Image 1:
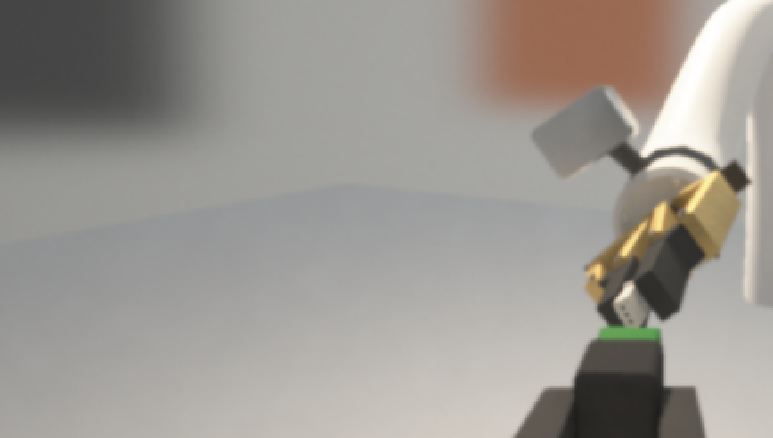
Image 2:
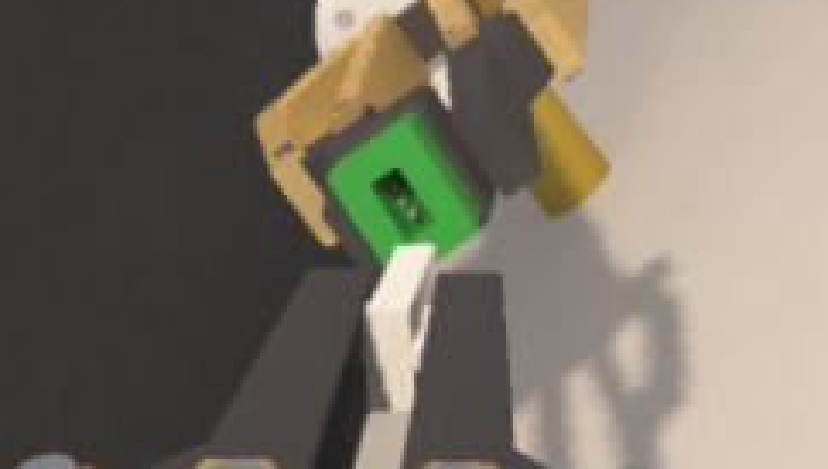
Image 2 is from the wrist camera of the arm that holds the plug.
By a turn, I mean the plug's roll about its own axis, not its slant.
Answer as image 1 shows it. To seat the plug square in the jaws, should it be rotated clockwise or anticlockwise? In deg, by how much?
anticlockwise, 6 degrees
